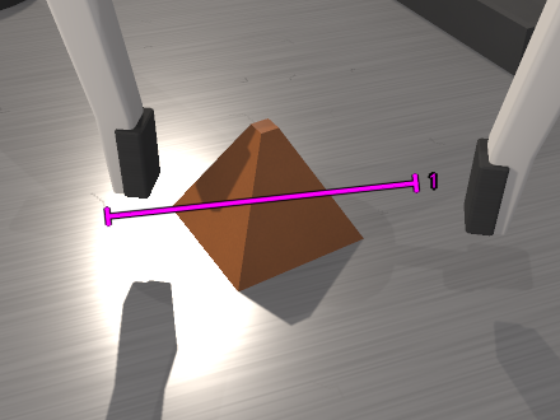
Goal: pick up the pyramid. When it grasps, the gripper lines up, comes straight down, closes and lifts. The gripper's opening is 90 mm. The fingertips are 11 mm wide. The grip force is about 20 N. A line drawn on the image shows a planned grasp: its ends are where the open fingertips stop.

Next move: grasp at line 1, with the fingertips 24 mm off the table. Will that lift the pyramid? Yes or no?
No
